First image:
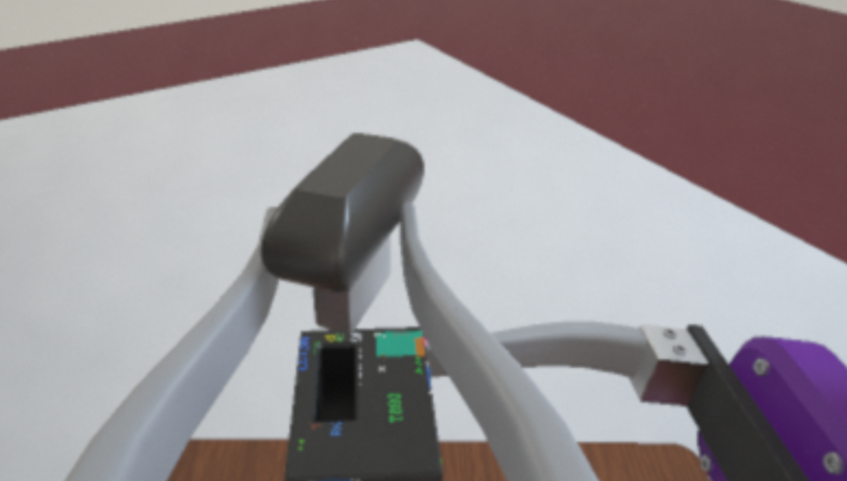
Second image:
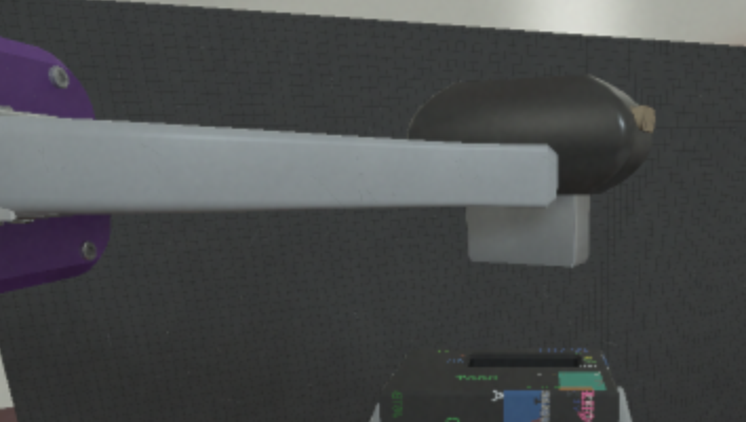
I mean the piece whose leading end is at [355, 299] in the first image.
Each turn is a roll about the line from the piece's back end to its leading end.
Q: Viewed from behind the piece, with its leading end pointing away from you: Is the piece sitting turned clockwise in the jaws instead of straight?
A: yes
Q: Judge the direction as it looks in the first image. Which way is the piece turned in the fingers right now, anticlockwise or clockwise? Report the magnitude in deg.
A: clockwise, 24°
